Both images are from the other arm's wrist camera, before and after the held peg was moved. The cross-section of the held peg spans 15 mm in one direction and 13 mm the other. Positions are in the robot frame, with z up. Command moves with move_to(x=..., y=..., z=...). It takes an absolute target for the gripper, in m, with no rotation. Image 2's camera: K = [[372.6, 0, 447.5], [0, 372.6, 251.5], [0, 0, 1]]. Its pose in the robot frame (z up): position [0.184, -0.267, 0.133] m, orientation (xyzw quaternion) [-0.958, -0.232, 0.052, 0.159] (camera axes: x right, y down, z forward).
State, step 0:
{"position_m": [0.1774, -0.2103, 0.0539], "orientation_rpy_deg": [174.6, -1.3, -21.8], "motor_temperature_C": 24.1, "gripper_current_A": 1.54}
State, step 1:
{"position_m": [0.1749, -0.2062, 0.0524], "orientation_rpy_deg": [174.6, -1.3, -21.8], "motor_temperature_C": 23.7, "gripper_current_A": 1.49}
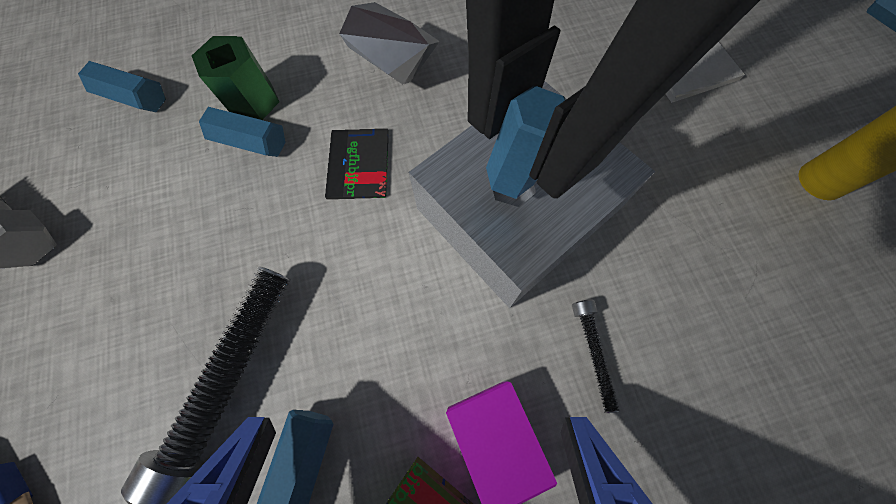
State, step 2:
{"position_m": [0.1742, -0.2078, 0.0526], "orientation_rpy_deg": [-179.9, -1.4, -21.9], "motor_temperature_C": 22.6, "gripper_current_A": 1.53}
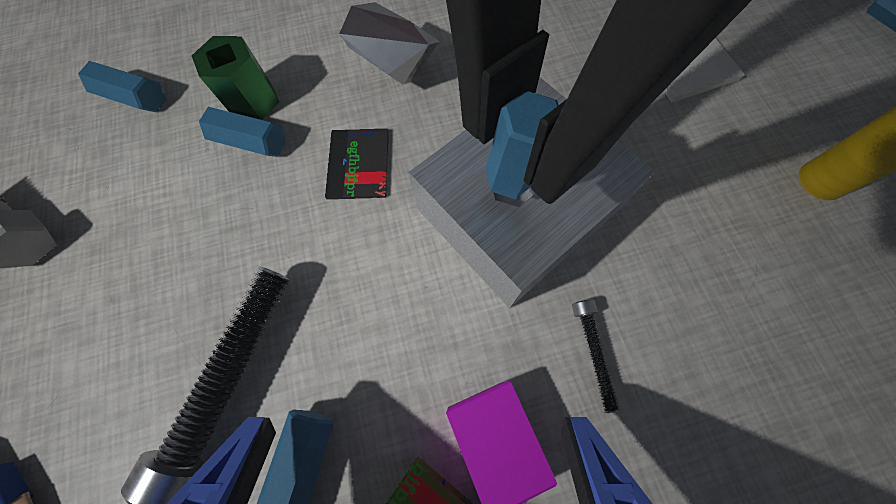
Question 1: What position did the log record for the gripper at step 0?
[0.1774, -0.2103, 0.0539]
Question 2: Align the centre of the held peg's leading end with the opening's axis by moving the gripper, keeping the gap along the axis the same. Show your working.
Now at [0.1742, -0.2078, 0.0526]
Move by [0.0013, 0.0023, 0.0000]
x: 0.1742 + 0.0013 = 0.1755
y: -0.2078 + 0.0023 = -0.2055
z: 0.0526 + 0.0000 = 0.0526
So: move_to(x=0.1755, y=-0.2055, z=0.0526)
